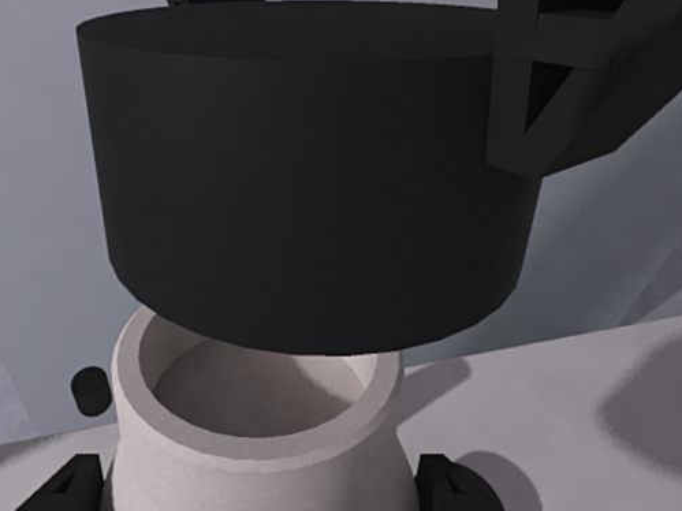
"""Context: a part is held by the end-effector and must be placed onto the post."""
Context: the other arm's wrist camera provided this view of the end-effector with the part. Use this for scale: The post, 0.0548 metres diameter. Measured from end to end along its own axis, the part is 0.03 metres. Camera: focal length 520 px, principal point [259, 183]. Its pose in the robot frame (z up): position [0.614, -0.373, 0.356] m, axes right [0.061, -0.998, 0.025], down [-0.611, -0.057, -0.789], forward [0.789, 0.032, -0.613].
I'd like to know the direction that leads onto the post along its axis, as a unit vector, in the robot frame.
[-0.24, -0.05, -0.97]
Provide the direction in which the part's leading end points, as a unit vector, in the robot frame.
[-0.24, -0.05, -0.97]
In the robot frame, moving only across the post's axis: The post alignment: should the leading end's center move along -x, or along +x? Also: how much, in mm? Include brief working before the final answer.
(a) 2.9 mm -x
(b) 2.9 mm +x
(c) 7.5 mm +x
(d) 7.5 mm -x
Move right ≈ -8.4 mm, along [0.02, -1.00, 0.04]
Move farther from the camera ≈ 7.9 mm, along [0.97, 0.01, -0.24]
x: -8.4 × 0.02 + 7.9 × 0.97 = 7.5 mm
Answer: c
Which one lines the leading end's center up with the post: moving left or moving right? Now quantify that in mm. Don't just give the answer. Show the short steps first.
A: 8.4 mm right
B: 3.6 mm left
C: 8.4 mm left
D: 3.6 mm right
Leading end at [308, 220], post at [257, 338]
Gap along the axis ≈ 29.8 mm
Pushed straight on, it lands at [303, 369]
Its miss has a component of 45.6 px right
Scale that way ≈ 5.43 px/mm
Offset = 45.6 / 5.43 = 8.4 mm
Answer: C
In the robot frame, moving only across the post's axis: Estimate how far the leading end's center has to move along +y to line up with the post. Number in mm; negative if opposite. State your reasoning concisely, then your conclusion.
Move right ≈ -8.4 mm, along [0.02, -1.00, 0.04]
Move farther from the camera ≈ 7.9 mm, along [0.97, 0.01, -0.24]
y: -8.4 × -1.0 + 7.9 × 0.01 = 8.5 mm
Answer: 8.5
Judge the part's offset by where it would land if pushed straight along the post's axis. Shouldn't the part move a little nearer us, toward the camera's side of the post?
No
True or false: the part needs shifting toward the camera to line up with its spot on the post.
False
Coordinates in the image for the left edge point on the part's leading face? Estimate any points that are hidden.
[117, 218]
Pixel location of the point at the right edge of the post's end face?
[395, 341]
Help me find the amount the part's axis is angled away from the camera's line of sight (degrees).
62°
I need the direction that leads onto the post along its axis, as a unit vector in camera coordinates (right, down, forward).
[0.01, 0.92, 0.40]
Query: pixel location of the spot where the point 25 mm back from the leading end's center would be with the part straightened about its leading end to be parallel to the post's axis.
[313, 56]
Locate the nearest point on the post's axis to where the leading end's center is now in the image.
[256, 198]
